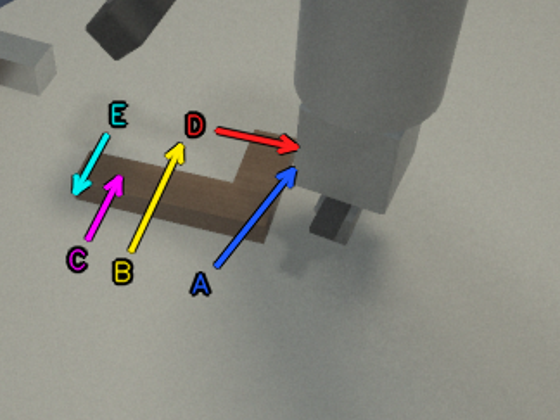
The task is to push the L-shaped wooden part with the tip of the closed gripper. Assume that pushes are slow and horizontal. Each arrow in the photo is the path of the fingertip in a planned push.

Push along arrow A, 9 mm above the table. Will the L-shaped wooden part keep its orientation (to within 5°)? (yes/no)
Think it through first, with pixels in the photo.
The push goes from [217, 265] to [293, 170].
In the photo, it goes mostly up.
The center of mass is at [200, 188].
The push's line passes right of the center of mass.
Pushing up, right of the center of mass, turns it counterclockwise.
Answer: no
